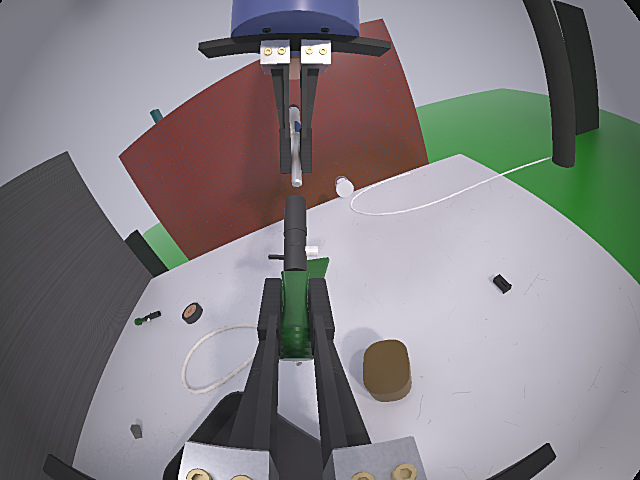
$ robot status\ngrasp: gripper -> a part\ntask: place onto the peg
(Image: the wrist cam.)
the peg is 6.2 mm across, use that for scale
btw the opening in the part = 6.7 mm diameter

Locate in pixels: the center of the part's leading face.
(295, 201)
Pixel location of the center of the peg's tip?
(297, 184)
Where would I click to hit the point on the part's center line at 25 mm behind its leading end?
(295, 241)
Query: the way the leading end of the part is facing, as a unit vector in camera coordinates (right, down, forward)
[-0.04, -0.85, 0.52]
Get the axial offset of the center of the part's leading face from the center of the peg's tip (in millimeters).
18.0
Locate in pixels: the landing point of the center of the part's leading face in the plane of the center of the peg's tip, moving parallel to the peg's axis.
(294, 179)
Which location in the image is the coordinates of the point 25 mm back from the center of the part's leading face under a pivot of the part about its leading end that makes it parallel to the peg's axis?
(297, 240)
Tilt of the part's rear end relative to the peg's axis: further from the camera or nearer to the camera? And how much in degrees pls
1 degree further
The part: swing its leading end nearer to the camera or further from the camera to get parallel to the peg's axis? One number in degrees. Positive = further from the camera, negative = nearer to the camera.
1
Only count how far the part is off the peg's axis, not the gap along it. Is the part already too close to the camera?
Yes
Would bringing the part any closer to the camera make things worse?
Yes
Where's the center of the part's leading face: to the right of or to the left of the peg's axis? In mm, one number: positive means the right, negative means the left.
-1.3
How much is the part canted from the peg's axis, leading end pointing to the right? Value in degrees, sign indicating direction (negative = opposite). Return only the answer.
3
